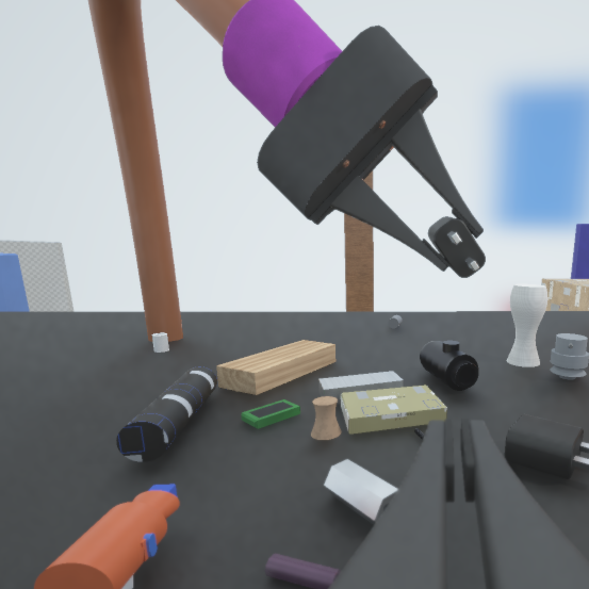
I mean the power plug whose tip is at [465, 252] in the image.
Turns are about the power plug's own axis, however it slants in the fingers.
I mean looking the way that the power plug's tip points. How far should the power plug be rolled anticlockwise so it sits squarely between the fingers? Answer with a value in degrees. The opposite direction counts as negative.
-8.5
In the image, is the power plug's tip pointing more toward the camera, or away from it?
toward
